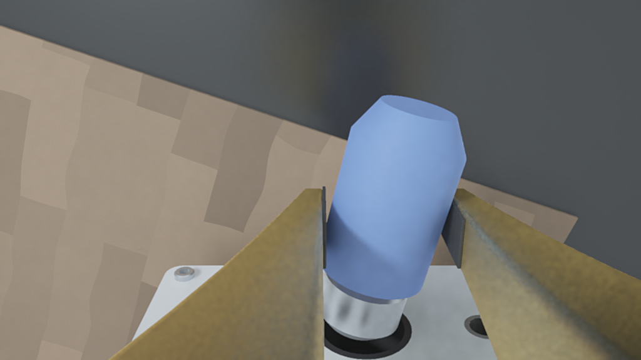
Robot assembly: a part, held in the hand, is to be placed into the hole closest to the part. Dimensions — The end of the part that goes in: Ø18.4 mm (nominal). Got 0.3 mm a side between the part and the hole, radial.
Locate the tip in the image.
(354, 321)
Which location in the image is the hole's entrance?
(362, 326)
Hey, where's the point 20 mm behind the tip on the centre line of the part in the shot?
(378, 242)
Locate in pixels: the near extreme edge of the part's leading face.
(353, 339)
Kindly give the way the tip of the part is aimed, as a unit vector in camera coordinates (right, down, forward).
[-0.22, 0.91, 0.36]
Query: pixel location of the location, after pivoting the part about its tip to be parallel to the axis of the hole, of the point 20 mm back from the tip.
(356, 240)
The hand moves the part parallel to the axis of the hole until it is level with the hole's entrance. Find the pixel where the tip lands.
(354, 332)
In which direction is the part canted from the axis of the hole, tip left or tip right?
left
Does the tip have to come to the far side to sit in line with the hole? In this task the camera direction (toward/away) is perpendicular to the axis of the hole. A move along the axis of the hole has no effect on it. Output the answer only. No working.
yes
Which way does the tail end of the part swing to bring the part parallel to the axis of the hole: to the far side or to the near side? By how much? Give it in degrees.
near side, 1°
